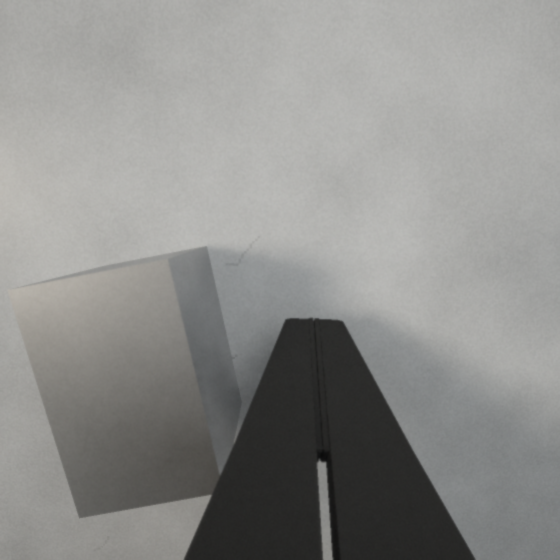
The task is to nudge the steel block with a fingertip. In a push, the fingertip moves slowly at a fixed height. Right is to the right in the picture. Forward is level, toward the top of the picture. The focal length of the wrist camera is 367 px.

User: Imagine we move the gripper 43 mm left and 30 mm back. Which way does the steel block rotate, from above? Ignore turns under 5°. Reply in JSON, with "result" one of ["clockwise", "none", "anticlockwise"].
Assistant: {"result": "clockwise"}

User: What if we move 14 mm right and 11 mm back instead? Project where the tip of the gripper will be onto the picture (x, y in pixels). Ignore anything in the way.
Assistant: (363, 364)

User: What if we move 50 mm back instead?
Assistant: (310, 496)

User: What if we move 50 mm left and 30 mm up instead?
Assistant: (43, 372)

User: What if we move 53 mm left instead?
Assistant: (108, 325)

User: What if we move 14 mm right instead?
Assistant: (365, 324)
